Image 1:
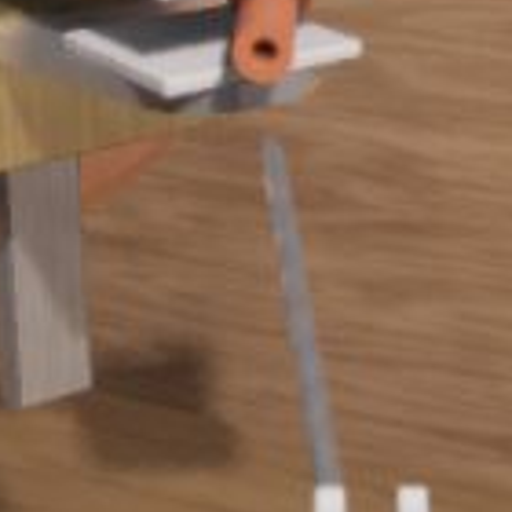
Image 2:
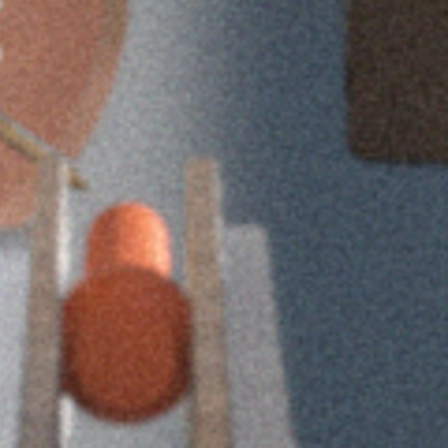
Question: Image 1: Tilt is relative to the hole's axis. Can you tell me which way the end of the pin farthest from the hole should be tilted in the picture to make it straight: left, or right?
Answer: Left
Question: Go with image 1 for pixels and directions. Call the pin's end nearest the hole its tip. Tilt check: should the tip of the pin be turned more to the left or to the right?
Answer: right
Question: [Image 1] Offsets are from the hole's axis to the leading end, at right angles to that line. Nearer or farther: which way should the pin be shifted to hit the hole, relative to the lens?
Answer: Nearer
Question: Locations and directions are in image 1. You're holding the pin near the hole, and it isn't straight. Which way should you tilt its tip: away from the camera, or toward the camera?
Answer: away
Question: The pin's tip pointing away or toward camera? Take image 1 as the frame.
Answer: toward
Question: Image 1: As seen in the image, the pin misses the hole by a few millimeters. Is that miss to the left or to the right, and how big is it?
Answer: To the right, 0.9 mm
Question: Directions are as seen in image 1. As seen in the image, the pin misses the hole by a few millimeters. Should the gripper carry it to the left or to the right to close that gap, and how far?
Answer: To the left, 0.9 mm
